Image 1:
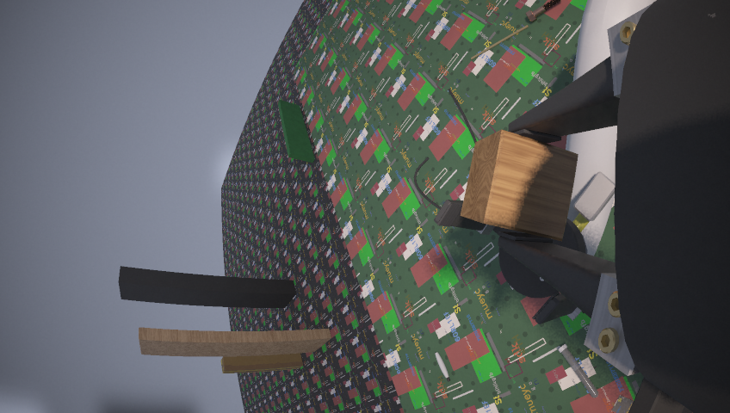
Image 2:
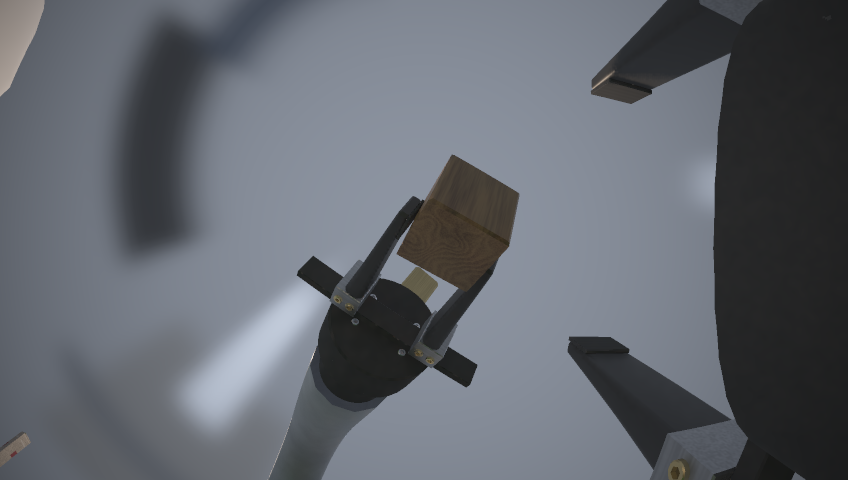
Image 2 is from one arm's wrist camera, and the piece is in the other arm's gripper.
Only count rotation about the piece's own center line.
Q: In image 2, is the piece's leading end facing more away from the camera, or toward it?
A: Toward

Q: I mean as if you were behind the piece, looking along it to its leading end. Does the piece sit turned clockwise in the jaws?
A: Yes

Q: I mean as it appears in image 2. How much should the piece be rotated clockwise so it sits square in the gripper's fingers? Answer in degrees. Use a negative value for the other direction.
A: 6.9

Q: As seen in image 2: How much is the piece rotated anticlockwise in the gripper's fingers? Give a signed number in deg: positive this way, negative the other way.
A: 6.9

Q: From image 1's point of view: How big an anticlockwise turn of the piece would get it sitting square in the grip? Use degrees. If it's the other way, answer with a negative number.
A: 6.9
